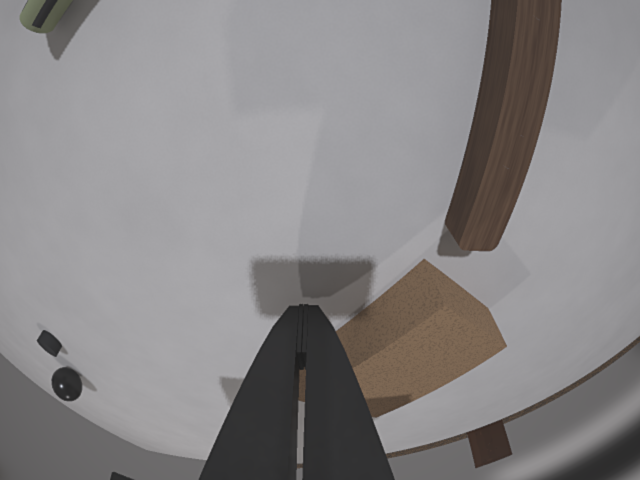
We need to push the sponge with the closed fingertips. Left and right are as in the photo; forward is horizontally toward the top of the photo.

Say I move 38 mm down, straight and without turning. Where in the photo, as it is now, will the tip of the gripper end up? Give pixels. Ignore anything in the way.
(307, 260)

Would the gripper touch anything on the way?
Yes
